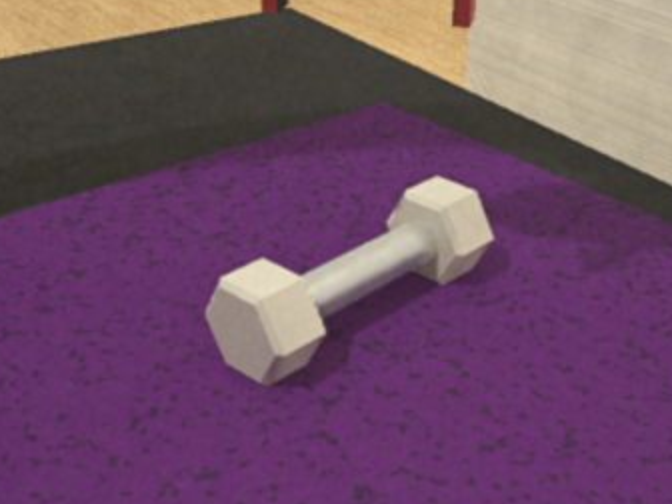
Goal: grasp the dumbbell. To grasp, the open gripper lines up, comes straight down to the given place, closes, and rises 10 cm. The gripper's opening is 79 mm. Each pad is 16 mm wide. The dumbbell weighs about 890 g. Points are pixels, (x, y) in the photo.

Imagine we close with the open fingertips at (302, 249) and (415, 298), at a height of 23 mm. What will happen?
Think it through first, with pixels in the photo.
Way in: clear.
The fingers overlap it by 14 mm from their tips.
Width at the pads: 24 mm
Once gripped, the pads press on it head-on.
Weight: about 890 g
Center of mass: (358, 272), 1 mm horizontally from the middle of where it's gripped
The pads can hold that.
Answer: It's held firmly, and lifts cleanly.
